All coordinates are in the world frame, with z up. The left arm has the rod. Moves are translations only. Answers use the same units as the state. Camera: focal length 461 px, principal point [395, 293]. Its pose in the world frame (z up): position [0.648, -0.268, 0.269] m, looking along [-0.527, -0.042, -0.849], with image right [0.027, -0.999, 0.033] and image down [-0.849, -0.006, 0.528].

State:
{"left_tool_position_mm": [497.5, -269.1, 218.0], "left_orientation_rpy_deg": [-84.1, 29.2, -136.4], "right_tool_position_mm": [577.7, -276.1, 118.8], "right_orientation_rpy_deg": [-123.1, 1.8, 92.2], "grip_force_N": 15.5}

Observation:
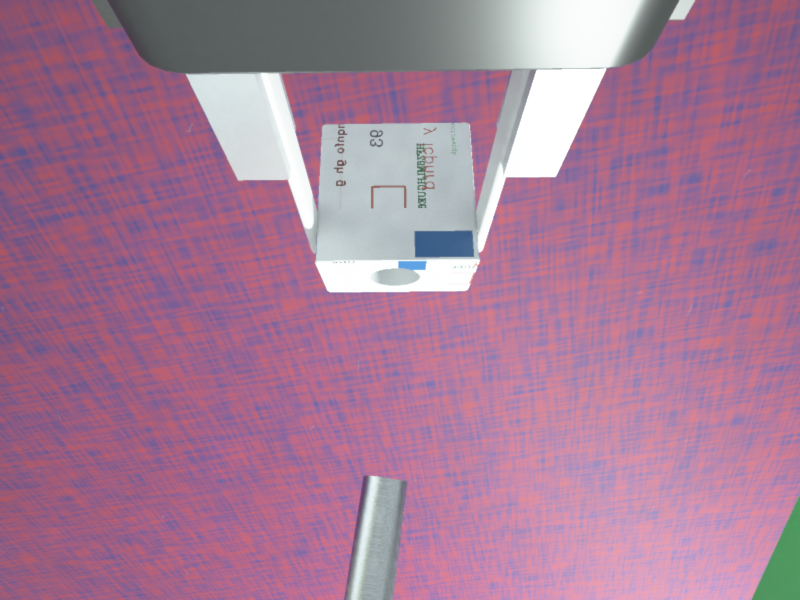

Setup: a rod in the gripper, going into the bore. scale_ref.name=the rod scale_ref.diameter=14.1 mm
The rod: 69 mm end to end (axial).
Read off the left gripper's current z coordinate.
218.0 mm
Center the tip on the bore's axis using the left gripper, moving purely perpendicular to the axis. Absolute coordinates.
[500.9, -272.5, 220.8]
